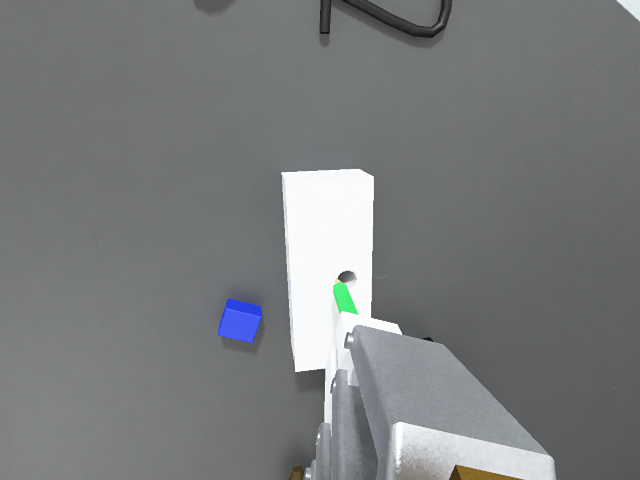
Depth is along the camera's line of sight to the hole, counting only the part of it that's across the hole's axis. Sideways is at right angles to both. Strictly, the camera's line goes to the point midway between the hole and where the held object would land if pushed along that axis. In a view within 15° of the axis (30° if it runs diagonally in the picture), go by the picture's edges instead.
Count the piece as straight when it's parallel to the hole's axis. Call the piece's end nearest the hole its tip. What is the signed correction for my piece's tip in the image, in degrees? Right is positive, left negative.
-2°
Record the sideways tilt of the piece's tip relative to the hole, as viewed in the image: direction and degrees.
Right, 2°
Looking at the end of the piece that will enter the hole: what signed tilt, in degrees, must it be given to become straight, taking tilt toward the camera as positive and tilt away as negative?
3°
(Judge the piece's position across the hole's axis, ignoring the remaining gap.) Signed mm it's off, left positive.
5.3 mm
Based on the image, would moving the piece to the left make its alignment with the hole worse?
Yes
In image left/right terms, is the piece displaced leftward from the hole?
Yes
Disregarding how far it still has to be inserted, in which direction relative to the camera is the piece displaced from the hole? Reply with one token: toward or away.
toward
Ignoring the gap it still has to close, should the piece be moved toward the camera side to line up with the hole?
No
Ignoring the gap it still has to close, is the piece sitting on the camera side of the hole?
Yes
